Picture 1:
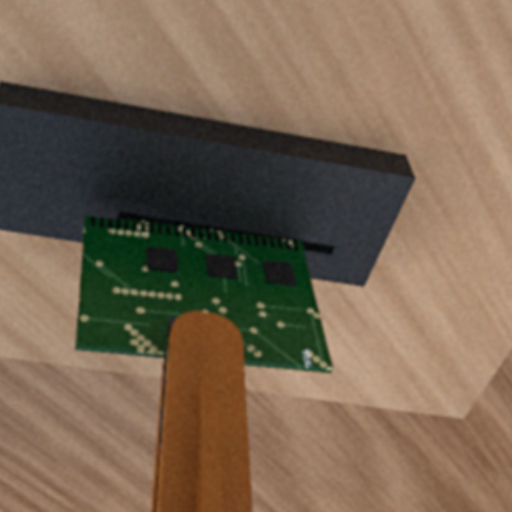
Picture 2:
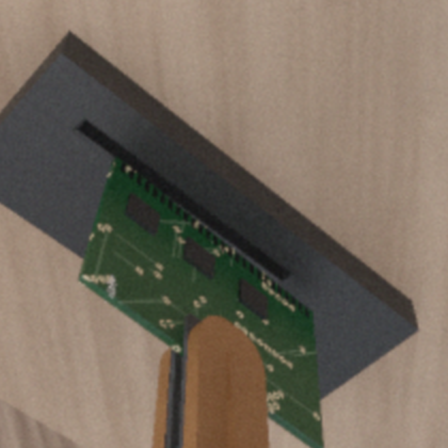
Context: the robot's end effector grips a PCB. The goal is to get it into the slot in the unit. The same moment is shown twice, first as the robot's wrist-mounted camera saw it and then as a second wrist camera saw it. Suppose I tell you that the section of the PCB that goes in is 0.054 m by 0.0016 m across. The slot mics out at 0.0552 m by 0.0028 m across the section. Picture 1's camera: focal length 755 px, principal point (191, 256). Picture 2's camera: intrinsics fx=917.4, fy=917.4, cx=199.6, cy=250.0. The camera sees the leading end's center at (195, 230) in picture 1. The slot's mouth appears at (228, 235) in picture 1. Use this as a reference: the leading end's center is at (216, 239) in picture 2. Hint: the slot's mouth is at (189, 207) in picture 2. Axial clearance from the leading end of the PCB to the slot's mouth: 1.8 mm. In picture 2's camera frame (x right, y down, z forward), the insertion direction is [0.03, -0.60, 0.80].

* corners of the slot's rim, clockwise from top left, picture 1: (118, 213), (335, 248), (332, 256), (117, 221)
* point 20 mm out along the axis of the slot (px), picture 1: (231, 289)
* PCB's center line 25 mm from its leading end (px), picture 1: (202, 304)
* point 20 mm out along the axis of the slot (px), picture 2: (185, 268)
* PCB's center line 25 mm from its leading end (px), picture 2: (211, 313)
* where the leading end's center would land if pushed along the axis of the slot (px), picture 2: (217, 234)
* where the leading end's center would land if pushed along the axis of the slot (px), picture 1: (195, 225)

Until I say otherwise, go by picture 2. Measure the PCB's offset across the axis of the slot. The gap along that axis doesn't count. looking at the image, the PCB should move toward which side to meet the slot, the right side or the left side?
the left side

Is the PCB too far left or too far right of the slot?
right

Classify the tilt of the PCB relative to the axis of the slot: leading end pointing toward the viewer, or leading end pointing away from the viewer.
away

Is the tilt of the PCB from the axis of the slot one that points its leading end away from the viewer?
yes

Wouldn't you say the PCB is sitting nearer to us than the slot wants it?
No

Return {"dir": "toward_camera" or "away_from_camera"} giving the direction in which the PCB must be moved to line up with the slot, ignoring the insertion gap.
{"dir": "toward_camera"}

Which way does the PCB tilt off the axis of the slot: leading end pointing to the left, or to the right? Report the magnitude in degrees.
right, 1°
